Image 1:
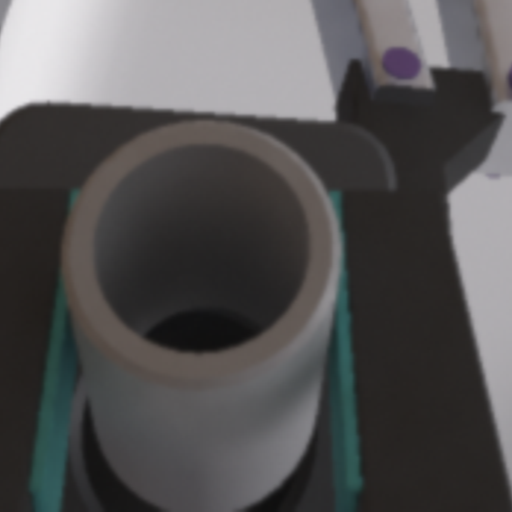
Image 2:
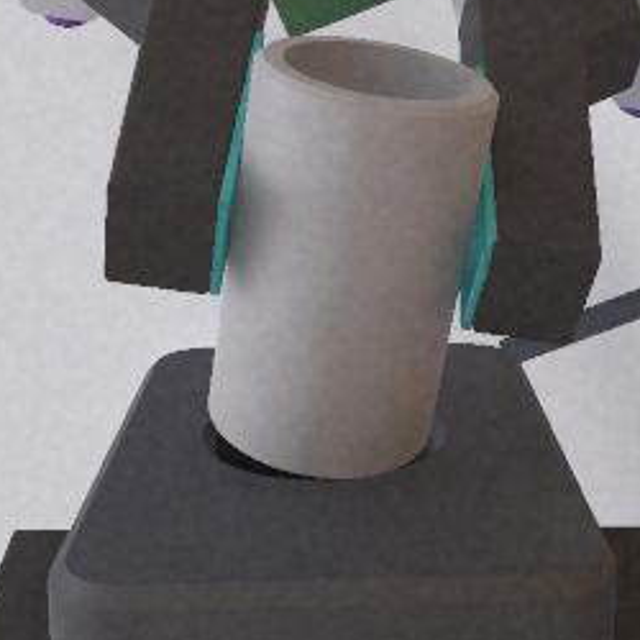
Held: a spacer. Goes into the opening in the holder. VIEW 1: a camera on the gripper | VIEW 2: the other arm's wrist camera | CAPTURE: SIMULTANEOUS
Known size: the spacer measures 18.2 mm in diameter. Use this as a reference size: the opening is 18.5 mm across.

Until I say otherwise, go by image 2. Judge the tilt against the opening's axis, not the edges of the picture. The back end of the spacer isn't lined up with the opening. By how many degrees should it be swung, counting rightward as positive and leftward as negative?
-9°
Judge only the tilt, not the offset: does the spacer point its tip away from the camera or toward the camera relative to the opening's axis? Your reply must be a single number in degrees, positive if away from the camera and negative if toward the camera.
+11
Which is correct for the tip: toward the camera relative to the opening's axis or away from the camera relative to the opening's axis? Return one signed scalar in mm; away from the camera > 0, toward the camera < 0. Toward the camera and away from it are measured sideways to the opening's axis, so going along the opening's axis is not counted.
-2
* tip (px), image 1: [205, 393]
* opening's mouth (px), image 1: [195, 427]
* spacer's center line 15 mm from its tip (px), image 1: [203, 325]
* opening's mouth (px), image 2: [324, 429]
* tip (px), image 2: [319, 412]
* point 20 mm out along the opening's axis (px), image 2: [322, 196]
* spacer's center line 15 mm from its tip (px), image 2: [348, 246]
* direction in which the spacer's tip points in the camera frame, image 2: [-0.17, 0.92, 0.36]
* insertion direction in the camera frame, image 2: [0.00, 0.98, 0.19]
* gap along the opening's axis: 2 mm
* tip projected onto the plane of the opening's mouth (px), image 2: [320, 440]
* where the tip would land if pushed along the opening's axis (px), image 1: [200, 397]
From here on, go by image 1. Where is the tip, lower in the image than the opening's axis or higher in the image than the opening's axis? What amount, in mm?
2 mm higher
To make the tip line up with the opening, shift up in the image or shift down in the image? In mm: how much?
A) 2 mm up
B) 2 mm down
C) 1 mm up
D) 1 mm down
B
